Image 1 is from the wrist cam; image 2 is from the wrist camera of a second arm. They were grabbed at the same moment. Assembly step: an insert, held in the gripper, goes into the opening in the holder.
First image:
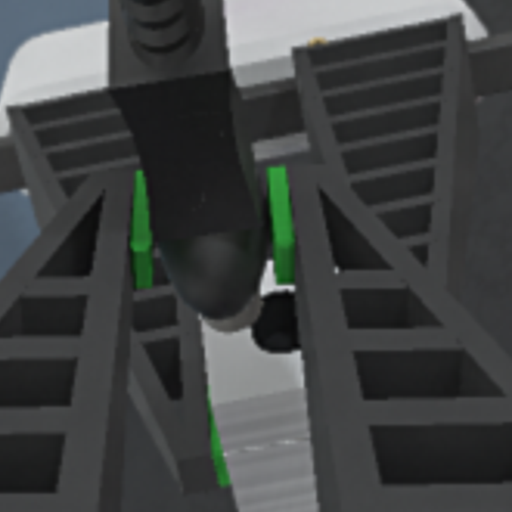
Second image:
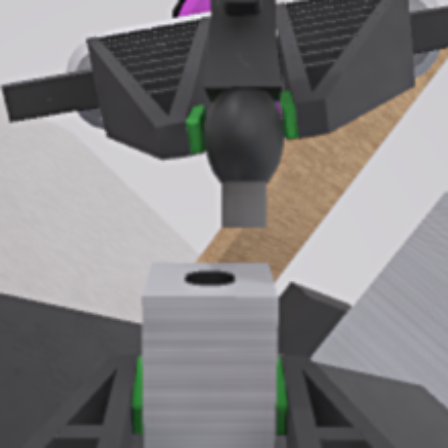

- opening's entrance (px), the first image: [282, 320]
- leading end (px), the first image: [230, 298]
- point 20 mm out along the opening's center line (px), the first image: [253, 183]
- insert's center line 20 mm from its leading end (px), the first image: [201, 171]
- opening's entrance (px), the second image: [209, 278]
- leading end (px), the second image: [244, 227]
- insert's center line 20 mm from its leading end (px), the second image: [244, 91]
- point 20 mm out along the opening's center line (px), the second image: [210, 141]
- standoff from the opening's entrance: 7.1 mm
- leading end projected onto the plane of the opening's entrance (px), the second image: [243, 274]
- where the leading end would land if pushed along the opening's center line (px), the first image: [241, 345]

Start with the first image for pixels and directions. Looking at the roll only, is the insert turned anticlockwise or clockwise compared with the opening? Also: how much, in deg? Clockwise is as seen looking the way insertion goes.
clockwise, 4 degrees

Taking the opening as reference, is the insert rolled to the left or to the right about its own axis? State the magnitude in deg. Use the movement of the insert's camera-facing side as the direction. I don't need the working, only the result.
left, 4 degrees

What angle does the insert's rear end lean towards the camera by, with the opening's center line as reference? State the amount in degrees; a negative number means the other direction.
9

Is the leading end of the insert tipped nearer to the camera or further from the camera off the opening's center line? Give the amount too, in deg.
further, 9 degrees

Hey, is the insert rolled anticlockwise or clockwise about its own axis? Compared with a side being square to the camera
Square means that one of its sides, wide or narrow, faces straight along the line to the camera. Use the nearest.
clockwise

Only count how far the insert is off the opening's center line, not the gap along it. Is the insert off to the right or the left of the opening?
It's off to the left.

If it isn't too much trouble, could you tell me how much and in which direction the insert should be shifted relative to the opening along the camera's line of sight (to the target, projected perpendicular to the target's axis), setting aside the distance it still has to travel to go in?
2.6 mm away from the camera

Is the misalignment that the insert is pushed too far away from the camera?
No

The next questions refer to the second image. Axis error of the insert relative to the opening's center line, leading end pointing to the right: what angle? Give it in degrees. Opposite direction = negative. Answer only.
1
